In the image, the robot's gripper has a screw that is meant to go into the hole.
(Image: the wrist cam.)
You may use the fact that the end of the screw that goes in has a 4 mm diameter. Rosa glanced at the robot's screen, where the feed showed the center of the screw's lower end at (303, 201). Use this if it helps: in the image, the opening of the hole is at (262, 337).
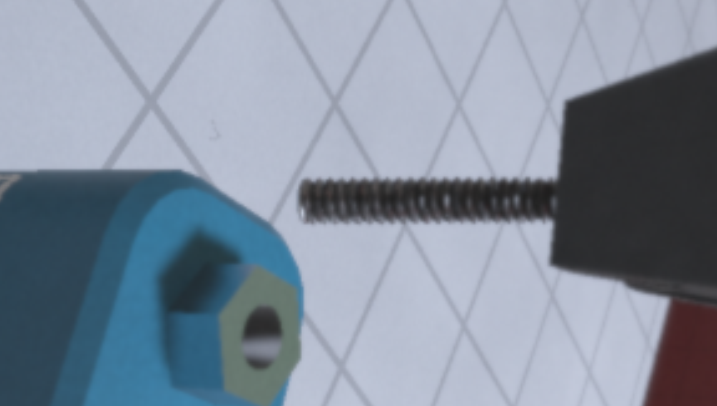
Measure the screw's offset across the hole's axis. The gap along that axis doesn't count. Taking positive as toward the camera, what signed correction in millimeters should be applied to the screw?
+1.2 mm
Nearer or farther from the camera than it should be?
farther
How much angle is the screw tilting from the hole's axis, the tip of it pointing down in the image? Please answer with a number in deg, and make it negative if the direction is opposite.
2
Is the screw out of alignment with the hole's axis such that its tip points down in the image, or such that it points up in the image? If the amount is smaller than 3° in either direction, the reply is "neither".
neither
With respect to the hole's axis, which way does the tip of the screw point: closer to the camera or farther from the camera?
closer
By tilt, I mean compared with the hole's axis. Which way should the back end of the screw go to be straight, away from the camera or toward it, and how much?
Toward the camera, 16 degrees.
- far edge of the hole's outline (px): (281, 336)
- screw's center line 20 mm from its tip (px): (541, 200)
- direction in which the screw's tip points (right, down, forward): [-0.99, 0.01, 0.10]
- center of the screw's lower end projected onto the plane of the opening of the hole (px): (279, 201)
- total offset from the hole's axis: 0.0114 m
